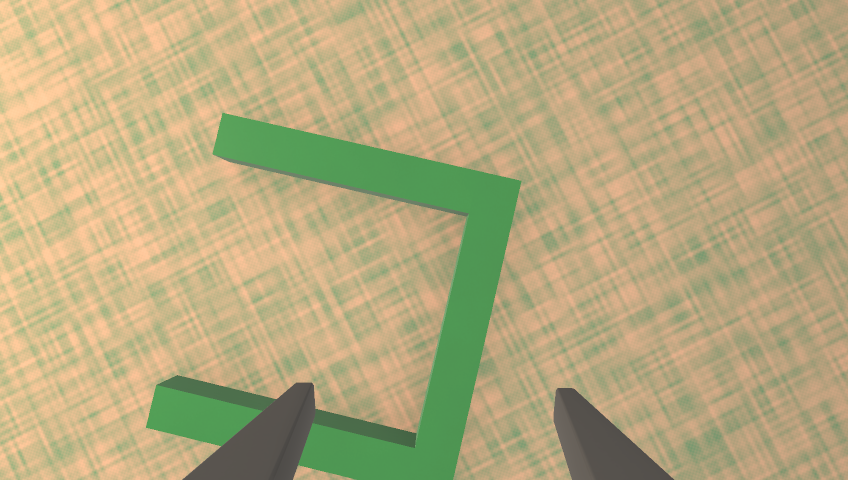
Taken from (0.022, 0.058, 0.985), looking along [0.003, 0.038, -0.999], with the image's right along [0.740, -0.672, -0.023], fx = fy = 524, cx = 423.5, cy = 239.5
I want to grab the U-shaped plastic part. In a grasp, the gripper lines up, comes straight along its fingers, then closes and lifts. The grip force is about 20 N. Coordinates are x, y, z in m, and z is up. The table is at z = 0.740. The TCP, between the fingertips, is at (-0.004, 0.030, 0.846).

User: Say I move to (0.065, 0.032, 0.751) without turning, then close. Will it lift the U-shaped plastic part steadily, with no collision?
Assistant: No

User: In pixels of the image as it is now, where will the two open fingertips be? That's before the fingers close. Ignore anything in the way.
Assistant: (477, 231) and (620, 233)

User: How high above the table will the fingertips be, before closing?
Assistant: 0.011 m

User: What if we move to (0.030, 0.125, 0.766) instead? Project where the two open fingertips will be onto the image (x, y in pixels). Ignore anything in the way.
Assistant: (268, 123) and (417, 124)

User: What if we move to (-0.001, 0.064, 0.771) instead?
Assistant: (307, 278) and (461, 281)

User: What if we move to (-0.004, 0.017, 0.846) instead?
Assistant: (346, 433) and (587, 439)

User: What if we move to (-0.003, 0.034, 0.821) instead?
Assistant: (327, 363) and (530, 367)

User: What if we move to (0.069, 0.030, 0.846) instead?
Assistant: (519, 211) and (761, 214)

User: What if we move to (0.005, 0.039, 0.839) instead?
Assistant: (323, 344) and (550, 348)

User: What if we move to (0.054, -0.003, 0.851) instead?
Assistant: (568, 344) and (821, 349)

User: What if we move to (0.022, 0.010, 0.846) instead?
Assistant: (440, 386) and (682, 391)
